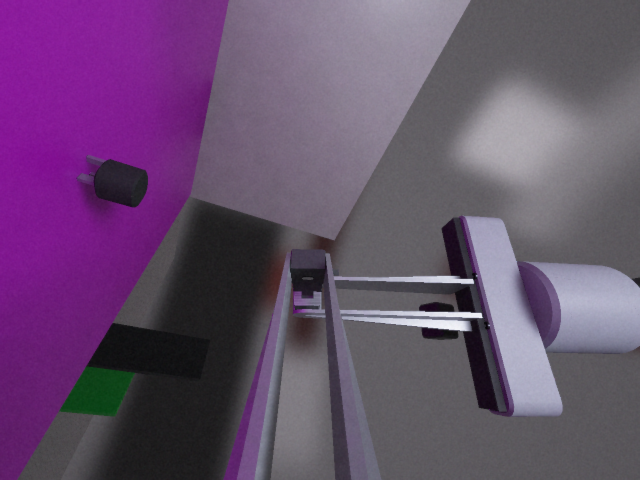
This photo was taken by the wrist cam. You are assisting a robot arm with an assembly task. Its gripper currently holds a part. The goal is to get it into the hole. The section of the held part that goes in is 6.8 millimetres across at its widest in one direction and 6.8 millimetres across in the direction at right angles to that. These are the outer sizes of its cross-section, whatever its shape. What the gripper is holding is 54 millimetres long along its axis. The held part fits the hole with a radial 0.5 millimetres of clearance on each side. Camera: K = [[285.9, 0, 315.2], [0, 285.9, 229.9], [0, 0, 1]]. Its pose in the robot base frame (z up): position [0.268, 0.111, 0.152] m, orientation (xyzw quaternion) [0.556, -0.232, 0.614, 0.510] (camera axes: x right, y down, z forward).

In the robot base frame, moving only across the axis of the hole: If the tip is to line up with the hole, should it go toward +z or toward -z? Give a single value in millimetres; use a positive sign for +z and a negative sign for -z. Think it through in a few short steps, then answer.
Move to the right ≈ 0.0 mm, along [0.14, 0.34, 0.93]
Move toward the bottom of the picture ≈ -0.7 mm, along [-0.99, 0.05, 0.13]
z: 0.0 × 0.93 + -0.7 × 0.13 = -0.1 mm
=> -0.1
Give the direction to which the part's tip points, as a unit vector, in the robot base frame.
[0.00, -0.94, 0.34]
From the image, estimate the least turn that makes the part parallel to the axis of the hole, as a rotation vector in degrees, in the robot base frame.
[0, 0, 0]
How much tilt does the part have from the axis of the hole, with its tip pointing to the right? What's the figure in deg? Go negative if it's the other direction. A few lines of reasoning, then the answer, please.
Tip at (307, 290)
50 mm back along its center line: (308, 262)
If it were straight, that would be at (307, 261)
The difference has a component of 0.6 px to the right
At about 2.16 px/mm, that's 0.6 / 2.16 = 0.3 mm
Its back end leans asin(0.3 / 50) = 0° that way
=> 0
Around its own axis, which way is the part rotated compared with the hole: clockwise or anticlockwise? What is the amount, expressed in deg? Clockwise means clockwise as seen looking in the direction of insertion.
0°
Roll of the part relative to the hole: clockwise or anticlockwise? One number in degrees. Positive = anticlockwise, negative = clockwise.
0
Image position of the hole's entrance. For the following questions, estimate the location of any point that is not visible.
(307, 292)
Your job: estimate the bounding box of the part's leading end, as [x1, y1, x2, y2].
[301, 284, 313, 295]
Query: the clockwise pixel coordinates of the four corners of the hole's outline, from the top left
(301, 286), (313, 286), (313, 298), (301, 298)
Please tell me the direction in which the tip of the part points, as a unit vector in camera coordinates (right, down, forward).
[-0.03, 0.45, 0.89]
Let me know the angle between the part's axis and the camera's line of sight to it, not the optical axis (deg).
15
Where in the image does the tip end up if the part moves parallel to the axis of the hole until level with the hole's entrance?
(307, 293)
